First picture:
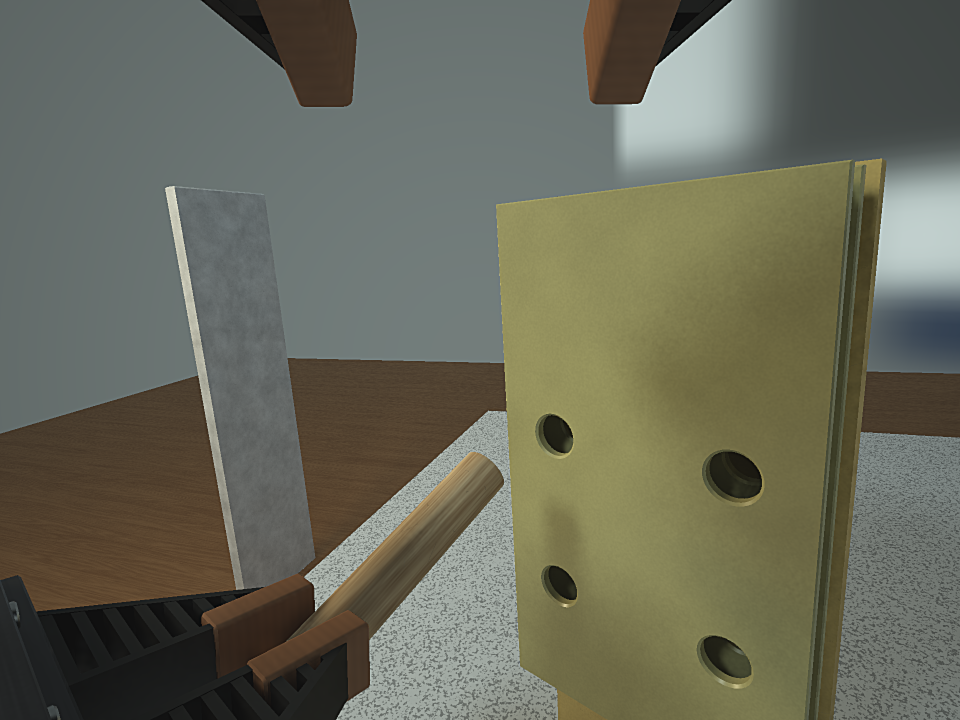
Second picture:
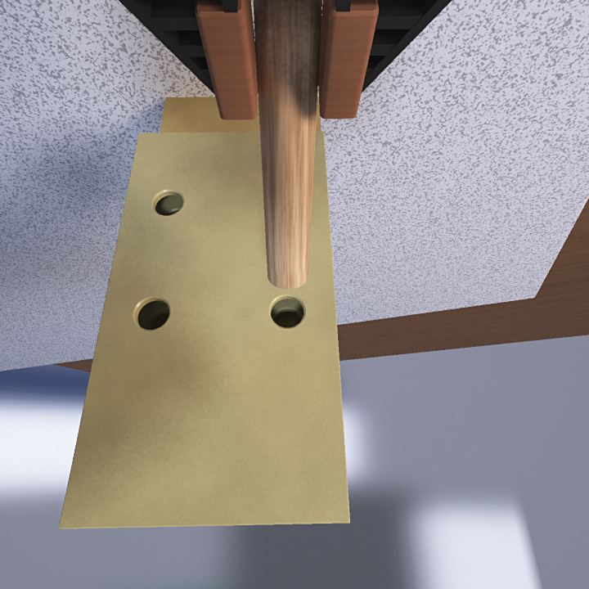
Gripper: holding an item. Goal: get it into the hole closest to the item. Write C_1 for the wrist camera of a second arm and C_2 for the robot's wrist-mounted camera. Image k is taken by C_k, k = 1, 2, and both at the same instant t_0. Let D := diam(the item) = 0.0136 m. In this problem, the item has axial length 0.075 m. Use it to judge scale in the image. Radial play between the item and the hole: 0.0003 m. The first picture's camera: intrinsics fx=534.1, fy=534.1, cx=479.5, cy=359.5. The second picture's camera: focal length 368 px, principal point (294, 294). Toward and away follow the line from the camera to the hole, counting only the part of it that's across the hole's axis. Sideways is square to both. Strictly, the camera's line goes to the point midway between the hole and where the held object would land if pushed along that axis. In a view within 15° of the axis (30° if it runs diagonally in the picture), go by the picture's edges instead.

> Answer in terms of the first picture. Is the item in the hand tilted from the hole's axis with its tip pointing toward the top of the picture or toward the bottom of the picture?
up

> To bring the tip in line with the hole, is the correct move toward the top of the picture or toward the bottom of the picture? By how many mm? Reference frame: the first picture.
0.5 mm down

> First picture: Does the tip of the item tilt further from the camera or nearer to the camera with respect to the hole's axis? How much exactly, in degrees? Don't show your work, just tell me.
13.1 degrees nearer
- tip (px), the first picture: (485, 470)
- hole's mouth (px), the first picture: (554, 436)
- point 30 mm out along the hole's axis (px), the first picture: (495, 466)
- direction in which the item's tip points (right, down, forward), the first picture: [0.61, -0.54, 0.57]
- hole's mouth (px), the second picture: (287, 311)
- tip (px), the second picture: (287, 275)
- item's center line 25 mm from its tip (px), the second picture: (287, 209)
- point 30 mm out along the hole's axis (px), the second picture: (285, 279)
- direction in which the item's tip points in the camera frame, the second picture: [-0.01, 0.71, 0.70]
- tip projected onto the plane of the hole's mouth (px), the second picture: (288, 311)
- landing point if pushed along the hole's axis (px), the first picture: (552, 435)

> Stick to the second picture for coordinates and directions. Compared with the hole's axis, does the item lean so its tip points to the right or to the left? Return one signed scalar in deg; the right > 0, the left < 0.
-1.4

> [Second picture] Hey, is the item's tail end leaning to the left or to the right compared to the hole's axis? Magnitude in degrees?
1.4 degrees right

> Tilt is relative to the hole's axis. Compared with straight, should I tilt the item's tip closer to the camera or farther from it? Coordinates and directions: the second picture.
Farther from the camera.

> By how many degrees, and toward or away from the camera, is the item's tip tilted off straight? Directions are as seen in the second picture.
21.9 degrees, toward the camera.
